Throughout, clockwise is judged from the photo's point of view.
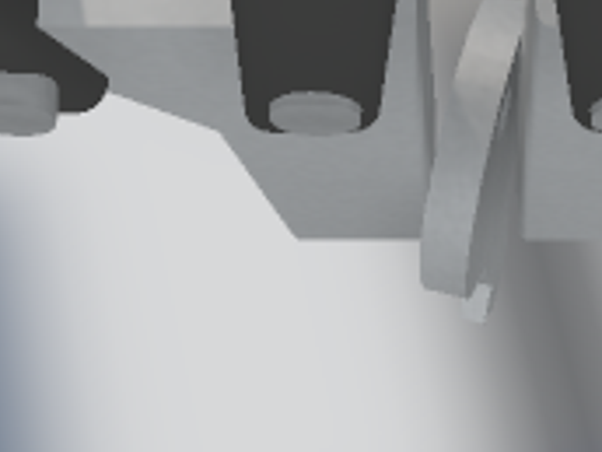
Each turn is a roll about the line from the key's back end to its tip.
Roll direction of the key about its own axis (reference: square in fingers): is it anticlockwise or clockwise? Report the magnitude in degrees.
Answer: clockwise, 14.6 degrees
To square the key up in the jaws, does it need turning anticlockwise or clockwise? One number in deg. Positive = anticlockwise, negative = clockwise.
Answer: 14.6
